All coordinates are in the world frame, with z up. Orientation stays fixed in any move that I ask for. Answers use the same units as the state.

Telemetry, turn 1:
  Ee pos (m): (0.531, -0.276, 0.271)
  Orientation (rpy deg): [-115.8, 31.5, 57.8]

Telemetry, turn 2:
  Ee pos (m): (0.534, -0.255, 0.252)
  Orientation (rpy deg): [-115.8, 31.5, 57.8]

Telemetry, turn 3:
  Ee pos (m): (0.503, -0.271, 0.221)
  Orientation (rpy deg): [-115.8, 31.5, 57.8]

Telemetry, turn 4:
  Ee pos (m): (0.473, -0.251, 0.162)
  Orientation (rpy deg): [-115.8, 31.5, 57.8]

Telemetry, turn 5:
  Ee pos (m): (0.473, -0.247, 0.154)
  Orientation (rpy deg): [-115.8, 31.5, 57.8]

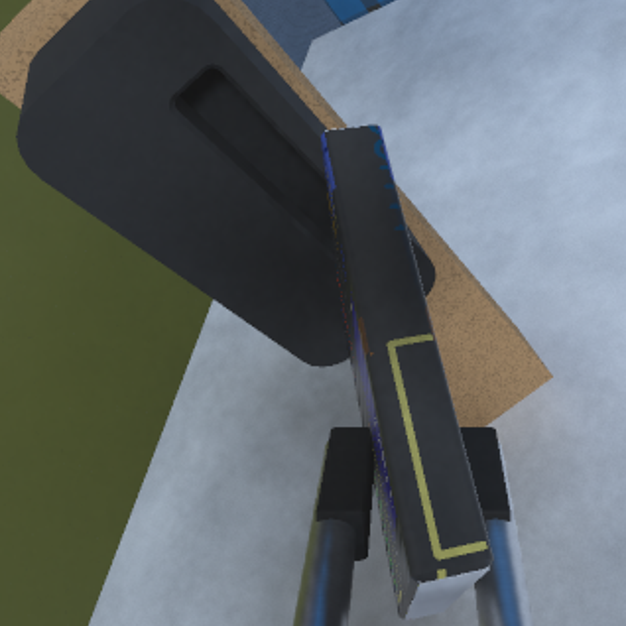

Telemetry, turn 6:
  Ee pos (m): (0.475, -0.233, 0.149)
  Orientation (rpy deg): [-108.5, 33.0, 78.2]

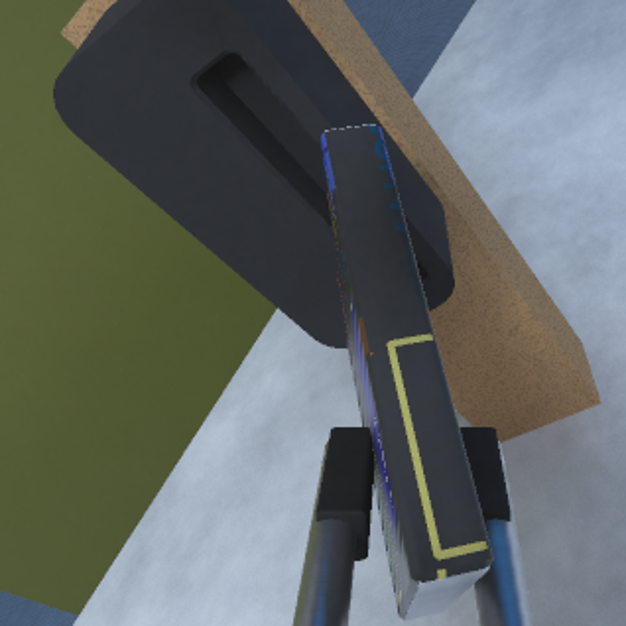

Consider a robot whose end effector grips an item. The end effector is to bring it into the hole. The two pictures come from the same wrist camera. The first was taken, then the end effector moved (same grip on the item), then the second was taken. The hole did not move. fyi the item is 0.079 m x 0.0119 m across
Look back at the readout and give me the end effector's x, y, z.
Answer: (0.475, -0.233, 0.149)
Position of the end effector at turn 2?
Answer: (0.534, -0.255, 0.252)
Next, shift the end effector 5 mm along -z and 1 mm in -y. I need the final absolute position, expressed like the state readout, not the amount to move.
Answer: (0.475, -0.234, 0.144)
